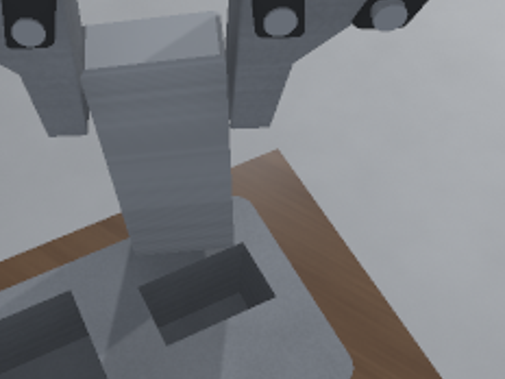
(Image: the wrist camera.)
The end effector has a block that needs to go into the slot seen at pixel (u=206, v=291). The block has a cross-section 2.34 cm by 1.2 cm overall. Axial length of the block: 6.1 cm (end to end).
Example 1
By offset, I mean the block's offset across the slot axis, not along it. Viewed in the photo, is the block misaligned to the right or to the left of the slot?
Left

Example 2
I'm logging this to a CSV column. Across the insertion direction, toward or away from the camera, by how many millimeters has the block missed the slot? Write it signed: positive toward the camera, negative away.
-15.0

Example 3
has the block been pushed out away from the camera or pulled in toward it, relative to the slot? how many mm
pushed out away from the camera, 15.0 mm

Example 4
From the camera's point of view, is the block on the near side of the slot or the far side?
The far side.

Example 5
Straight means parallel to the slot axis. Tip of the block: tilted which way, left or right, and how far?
3° to the right

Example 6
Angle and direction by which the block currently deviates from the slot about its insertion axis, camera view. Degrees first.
22° clockwise

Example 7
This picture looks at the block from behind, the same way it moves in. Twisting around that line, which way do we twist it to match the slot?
Counterclockwise.

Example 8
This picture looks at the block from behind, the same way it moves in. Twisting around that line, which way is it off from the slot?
Clockwise.
